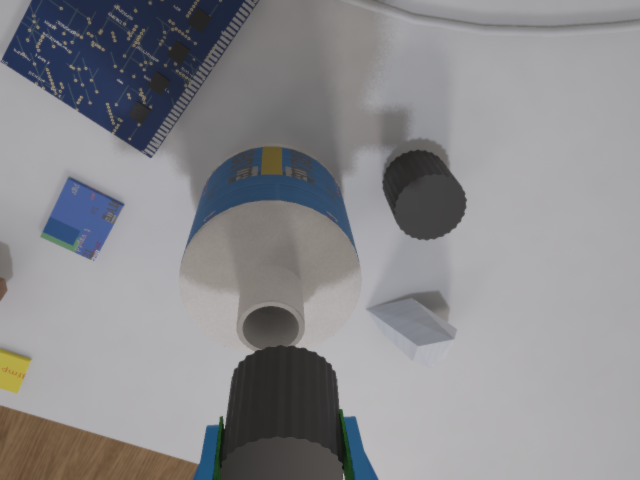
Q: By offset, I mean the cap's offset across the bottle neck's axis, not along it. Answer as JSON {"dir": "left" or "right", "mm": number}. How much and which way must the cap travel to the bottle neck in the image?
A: {"dir": "left", "mm": 3.9}

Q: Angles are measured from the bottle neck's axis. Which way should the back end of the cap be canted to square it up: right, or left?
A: It should be canted right.

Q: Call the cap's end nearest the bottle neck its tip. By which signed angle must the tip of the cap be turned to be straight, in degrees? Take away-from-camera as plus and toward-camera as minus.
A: +5°

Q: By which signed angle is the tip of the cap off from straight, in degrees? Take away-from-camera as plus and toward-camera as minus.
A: -5°

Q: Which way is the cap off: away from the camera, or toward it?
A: away

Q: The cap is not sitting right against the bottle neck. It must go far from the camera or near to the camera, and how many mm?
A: Near to the camera, by 1.3 mm.

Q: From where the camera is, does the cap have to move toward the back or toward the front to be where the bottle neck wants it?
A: front
